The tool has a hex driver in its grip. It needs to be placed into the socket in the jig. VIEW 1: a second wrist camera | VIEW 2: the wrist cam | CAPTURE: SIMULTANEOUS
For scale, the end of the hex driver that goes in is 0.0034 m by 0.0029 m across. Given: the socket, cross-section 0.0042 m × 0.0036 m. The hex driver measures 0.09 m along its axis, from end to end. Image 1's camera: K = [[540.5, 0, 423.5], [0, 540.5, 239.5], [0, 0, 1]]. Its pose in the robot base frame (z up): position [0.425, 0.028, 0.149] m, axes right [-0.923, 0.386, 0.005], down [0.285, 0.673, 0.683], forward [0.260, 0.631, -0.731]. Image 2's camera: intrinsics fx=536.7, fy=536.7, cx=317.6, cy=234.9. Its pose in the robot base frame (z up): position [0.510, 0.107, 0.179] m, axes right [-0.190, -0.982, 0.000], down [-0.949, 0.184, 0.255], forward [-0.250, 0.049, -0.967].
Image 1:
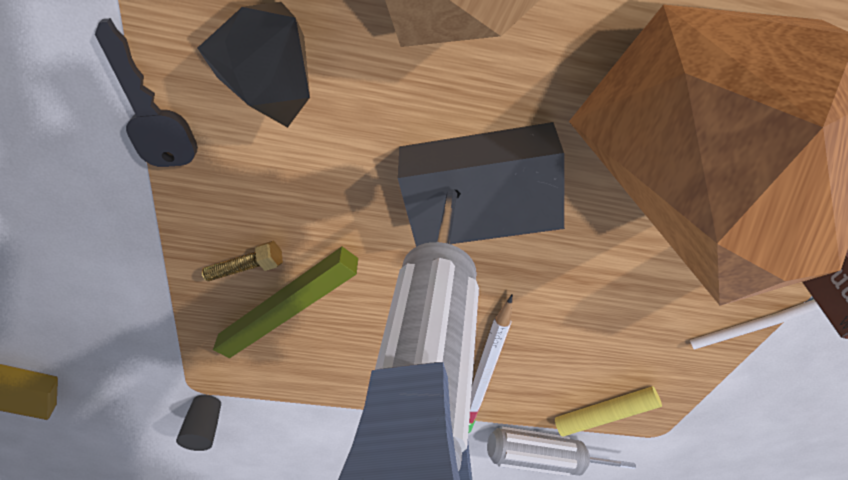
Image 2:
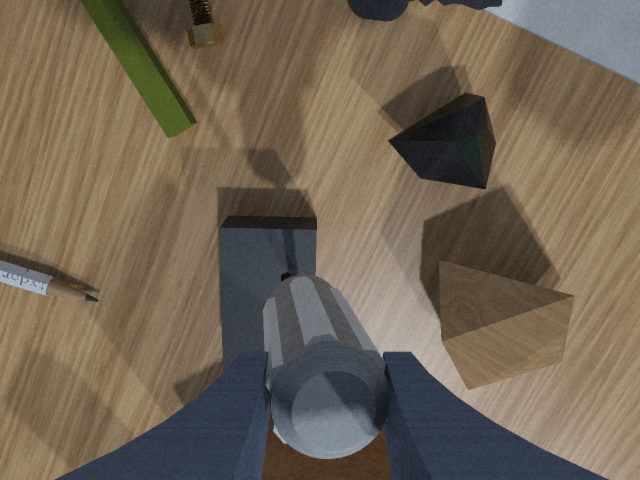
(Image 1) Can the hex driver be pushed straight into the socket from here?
Not yet. Swing the hex driver's back end 7.2 degrees to the right and 5.6 degrees away from the viewer, pivoting on its tip. Move the hex driver 0.8 mm to the right and 2.4 mm away from the viewer. Then guide it straight in.
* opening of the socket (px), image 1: (454, 194)
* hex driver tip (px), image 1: (451, 193)
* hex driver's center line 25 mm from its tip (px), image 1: (443, 244)
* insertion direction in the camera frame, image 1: [0.00, -0.68, 0.73]
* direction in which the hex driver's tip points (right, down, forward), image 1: [0.13, -0.61, 0.78]
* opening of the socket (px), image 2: (286, 278)
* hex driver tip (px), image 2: (294, 279)
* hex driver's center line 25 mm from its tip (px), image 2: (300, 299)
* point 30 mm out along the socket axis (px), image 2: (280, 315)
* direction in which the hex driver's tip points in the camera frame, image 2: [-0.11, -0.14, 0.98]
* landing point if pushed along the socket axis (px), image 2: (294, 276)
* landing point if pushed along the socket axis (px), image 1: (451, 188)
